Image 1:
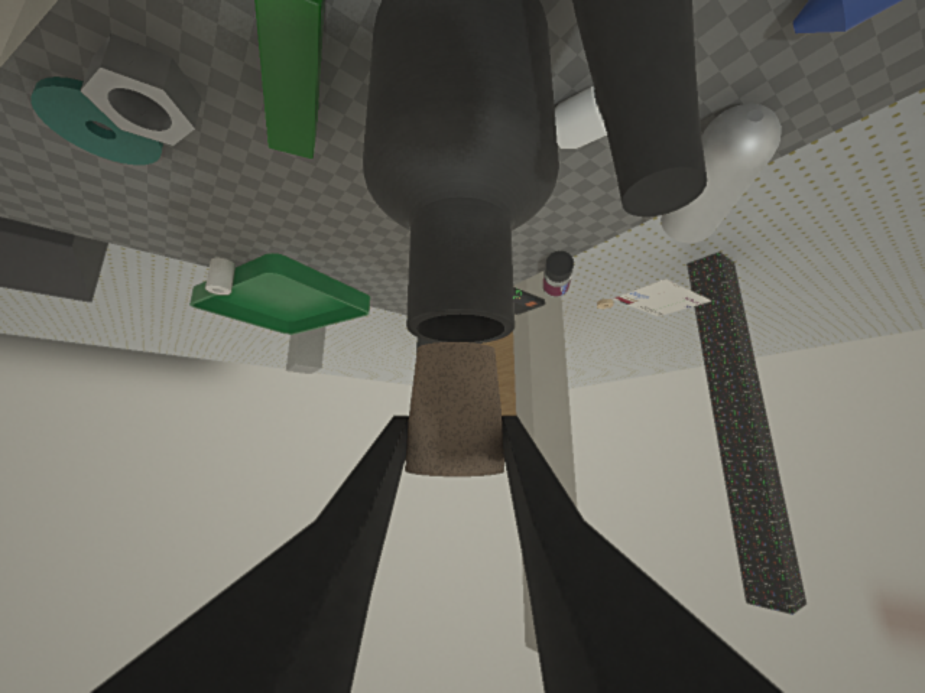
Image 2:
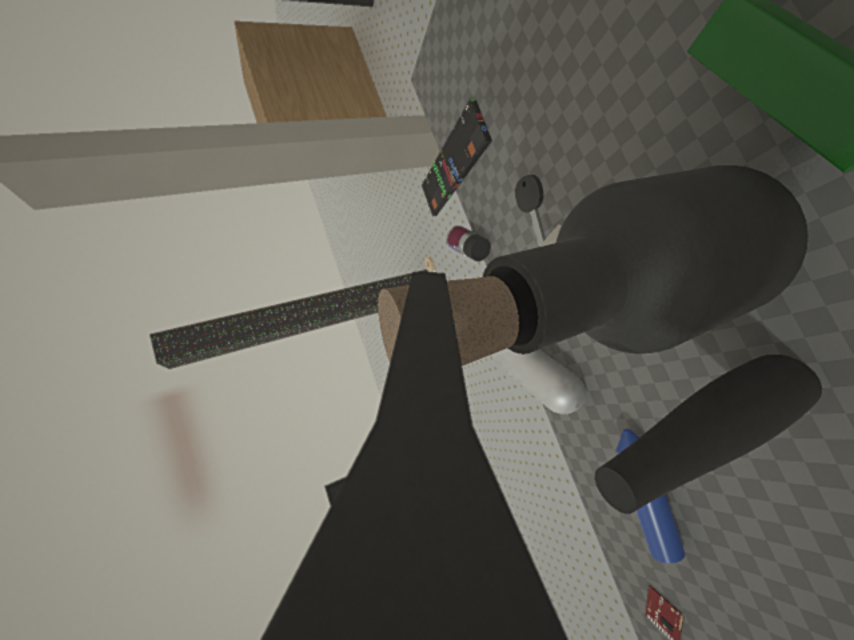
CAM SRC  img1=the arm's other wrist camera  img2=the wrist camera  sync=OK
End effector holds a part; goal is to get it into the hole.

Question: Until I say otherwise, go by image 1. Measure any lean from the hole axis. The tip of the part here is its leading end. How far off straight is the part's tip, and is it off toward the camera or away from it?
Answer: 4.7°, toward the camera

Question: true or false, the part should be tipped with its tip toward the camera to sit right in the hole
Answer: false

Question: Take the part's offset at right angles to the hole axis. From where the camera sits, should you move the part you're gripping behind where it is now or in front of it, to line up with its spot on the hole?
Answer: Behind

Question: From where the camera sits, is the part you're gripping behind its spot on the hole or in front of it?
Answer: In front

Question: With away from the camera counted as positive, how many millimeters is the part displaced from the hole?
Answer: -2.6 mm

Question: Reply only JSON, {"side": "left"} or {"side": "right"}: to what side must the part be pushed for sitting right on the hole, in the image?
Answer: {"side": "right"}
